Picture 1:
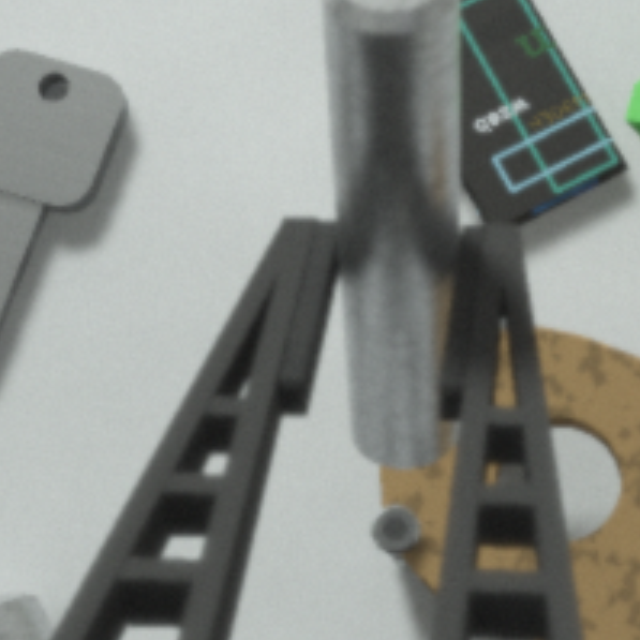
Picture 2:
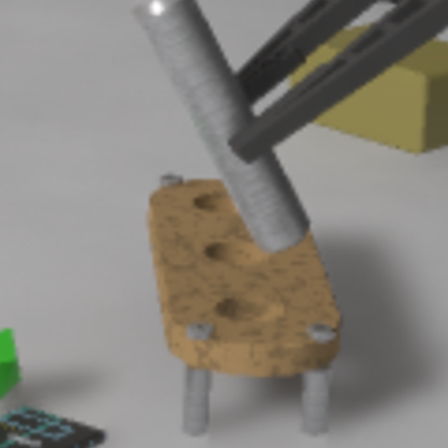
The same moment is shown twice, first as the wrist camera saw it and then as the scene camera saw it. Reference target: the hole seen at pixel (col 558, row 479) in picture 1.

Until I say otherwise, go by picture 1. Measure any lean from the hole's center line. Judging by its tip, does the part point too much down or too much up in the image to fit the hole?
down
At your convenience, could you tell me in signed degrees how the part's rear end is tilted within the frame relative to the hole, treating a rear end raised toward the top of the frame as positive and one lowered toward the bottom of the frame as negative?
+30°
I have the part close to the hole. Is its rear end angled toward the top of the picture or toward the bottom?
Top
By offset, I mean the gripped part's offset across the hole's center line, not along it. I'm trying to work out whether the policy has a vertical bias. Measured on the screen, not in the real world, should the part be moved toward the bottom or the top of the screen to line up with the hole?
Bottom
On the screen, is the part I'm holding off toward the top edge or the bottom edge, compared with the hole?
top
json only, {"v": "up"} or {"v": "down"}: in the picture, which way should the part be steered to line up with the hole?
{"v": "down"}
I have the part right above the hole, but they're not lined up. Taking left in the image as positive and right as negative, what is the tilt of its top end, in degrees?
-3°
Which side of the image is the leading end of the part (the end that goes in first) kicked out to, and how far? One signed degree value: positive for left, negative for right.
3°
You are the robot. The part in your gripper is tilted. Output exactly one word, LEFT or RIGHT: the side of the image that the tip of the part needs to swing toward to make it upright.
RIGHT
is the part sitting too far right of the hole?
no
